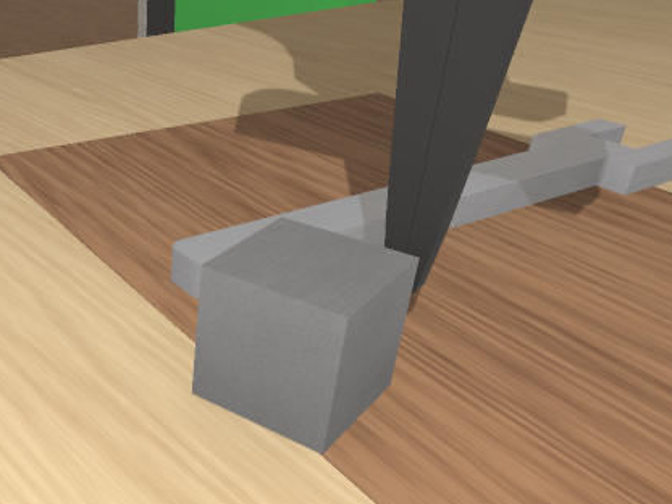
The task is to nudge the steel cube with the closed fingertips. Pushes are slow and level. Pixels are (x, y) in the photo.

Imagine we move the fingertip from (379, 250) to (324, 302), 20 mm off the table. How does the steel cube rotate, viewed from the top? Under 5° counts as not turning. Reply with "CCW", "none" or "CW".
none
